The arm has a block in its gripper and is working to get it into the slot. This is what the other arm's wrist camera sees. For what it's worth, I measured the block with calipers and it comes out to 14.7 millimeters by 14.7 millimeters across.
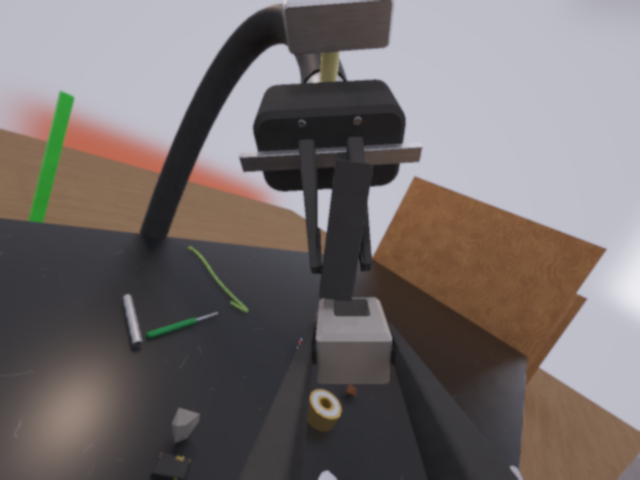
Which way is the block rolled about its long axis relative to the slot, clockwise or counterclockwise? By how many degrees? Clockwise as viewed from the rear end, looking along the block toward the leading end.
Clockwise, 1°

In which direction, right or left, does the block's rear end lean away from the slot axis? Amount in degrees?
Right, 7°

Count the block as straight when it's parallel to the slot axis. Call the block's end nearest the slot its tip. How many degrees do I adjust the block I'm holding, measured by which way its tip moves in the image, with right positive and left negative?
7°

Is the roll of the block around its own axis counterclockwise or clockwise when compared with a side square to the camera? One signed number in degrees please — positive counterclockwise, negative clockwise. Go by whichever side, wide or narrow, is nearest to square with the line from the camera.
3

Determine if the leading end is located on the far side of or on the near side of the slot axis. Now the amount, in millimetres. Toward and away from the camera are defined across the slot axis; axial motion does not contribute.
Far side, 2.8 mm

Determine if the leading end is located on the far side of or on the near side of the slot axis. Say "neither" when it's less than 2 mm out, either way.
Far side

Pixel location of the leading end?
[335, 292]

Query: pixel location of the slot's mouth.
[351, 307]

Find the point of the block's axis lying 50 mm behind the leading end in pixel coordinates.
[351, 181]

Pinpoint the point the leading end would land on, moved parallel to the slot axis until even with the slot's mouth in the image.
[335, 303]

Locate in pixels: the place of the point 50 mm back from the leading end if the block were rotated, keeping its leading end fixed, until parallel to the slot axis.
[335, 180]
